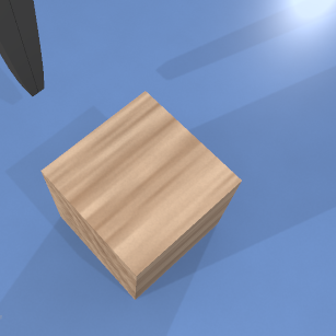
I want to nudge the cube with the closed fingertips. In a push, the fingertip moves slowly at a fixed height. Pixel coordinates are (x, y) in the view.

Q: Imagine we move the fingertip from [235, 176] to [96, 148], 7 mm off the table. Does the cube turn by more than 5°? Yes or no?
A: Yes
